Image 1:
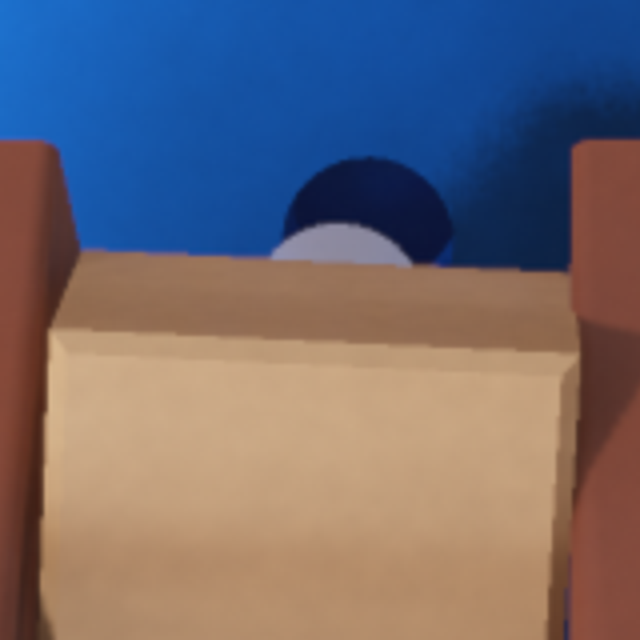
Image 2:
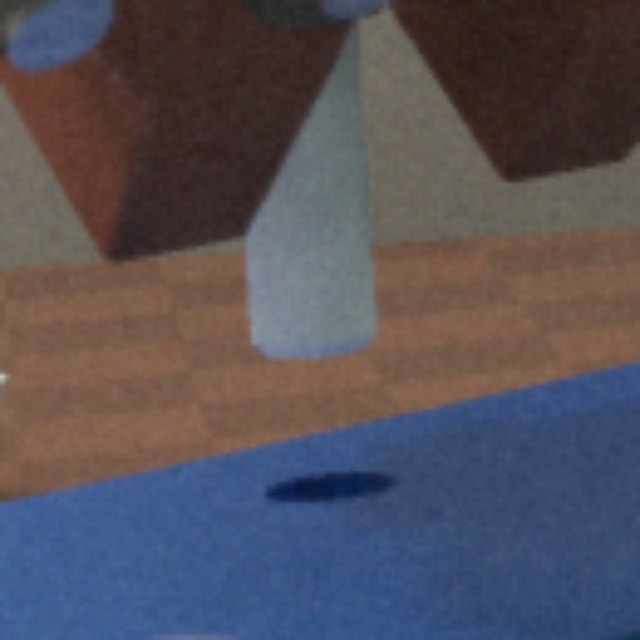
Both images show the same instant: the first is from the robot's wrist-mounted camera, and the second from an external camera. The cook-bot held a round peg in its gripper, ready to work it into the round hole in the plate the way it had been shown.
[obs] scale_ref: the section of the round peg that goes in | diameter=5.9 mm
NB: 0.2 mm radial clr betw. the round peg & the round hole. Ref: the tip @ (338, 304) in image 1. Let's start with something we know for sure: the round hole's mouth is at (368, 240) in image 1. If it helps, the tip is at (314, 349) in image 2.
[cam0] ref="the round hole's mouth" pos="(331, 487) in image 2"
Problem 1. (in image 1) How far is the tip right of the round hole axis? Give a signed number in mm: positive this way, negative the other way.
-0.5

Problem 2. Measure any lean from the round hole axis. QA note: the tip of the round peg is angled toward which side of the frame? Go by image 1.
Left

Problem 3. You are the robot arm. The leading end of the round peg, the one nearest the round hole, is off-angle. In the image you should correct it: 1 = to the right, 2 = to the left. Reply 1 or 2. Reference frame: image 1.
1

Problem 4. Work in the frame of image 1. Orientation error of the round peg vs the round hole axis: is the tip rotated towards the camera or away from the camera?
away

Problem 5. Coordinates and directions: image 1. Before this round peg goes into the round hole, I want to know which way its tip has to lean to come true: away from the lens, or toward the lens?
Toward the lens

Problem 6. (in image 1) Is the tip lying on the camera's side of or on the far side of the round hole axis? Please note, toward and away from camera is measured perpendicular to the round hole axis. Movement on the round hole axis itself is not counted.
far side

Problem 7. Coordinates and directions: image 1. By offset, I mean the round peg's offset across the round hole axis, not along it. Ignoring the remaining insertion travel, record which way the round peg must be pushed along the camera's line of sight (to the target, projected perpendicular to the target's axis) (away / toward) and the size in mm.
Toward, 0.6 mm

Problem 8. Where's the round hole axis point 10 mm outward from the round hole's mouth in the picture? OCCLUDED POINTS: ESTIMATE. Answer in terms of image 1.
(350, 316)

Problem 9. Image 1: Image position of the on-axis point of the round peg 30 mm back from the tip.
(305, 585)

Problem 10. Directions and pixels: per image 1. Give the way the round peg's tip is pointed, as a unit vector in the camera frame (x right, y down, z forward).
[-0.04, -0.15, 0.99]

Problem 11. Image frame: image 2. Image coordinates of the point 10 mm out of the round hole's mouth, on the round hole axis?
(314, 277)

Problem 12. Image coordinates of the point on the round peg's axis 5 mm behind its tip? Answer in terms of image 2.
(308, 243)

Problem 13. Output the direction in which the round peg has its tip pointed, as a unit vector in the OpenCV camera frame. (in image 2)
[0.06, 1.00, 0.01]

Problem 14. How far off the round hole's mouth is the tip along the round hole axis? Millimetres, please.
6.7 mm

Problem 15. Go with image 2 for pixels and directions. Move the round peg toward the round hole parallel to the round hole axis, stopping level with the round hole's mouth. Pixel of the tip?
(326, 491)

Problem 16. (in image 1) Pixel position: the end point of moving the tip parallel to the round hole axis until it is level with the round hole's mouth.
(351, 253)

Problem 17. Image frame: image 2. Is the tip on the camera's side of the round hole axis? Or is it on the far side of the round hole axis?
camera's side
